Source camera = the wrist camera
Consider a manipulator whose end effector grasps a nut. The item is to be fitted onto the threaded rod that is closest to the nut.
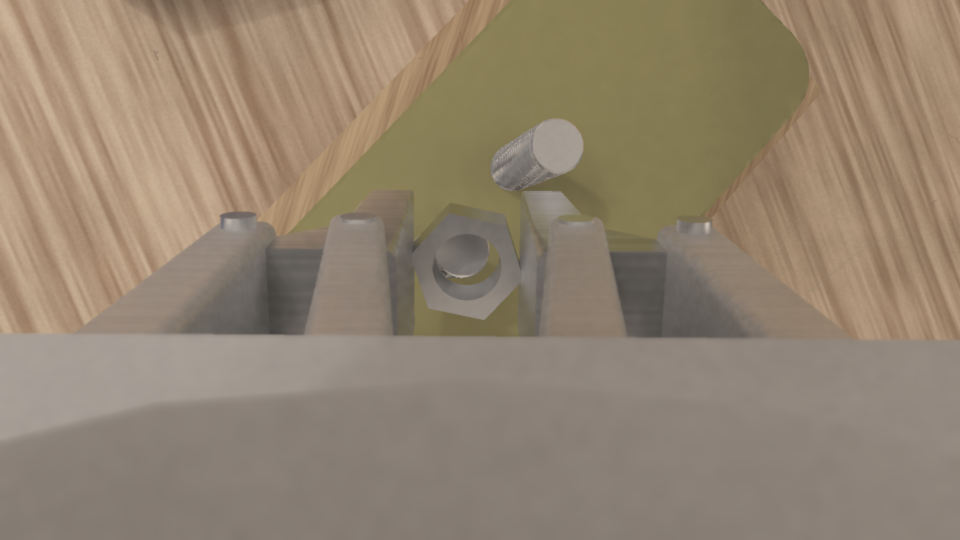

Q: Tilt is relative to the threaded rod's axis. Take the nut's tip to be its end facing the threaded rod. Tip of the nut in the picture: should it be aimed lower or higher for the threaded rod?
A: lower

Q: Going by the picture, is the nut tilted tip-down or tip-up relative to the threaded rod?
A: tip-up

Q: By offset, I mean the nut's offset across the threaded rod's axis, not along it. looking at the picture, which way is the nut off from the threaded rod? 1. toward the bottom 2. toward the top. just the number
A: 1

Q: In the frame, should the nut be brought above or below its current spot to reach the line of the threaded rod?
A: Above

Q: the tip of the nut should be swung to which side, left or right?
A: left
